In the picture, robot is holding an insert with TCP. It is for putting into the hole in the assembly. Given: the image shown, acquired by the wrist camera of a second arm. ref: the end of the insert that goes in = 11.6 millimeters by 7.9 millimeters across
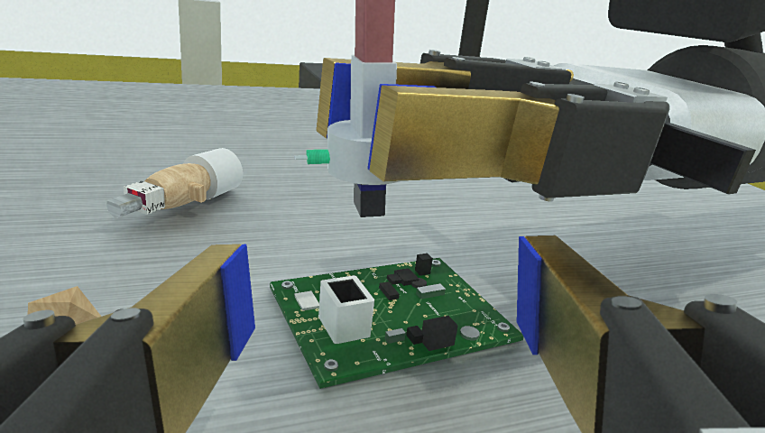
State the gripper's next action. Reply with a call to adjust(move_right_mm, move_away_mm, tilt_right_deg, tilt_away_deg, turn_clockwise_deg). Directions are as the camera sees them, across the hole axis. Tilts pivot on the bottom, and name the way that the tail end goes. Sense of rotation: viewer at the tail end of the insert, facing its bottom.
adjust(-4.7, -1.9, 4, 0, -12)
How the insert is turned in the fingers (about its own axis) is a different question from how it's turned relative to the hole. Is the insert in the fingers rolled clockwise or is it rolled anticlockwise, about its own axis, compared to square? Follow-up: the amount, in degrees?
Clockwise, 17°
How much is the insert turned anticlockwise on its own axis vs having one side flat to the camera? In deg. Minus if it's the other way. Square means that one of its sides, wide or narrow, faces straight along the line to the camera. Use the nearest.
12
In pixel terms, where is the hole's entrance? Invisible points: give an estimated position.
(347, 290)
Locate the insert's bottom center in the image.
(368, 209)
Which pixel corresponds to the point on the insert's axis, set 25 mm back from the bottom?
(371, 133)
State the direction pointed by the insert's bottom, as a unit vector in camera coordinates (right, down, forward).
[-0.04, 0.91, 0.40]
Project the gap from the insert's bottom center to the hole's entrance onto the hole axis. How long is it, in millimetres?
30 mm
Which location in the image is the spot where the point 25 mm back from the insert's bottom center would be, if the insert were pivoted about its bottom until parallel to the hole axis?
(376, 134)
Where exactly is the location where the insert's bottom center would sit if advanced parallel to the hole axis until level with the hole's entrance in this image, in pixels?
(361, 288)
